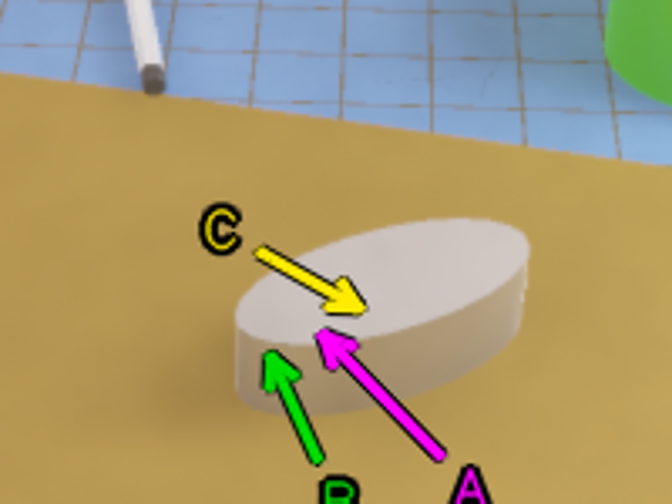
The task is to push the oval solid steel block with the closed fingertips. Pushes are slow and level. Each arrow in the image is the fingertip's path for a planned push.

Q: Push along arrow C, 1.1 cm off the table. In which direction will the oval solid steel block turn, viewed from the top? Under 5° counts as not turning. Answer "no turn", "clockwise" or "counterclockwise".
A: no turn
